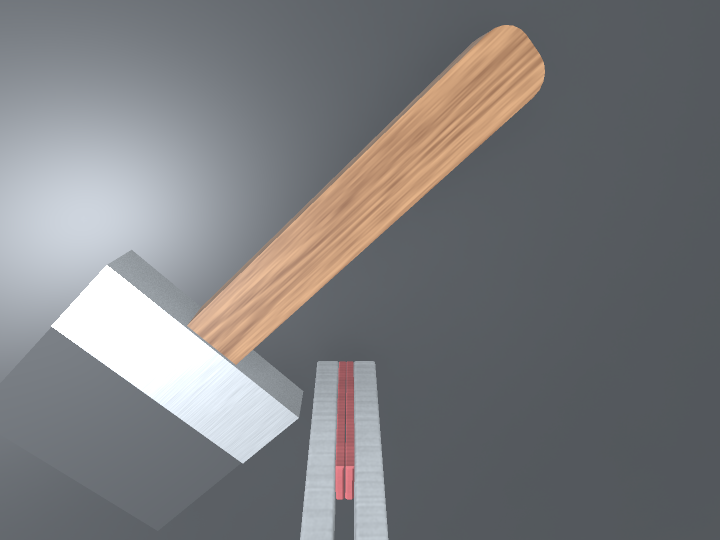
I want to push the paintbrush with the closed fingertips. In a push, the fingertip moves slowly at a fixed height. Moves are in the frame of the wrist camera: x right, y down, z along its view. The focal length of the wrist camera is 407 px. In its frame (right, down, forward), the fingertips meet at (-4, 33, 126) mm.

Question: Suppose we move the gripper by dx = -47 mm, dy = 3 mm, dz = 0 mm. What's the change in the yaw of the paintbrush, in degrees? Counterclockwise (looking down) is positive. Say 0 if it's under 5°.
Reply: -14
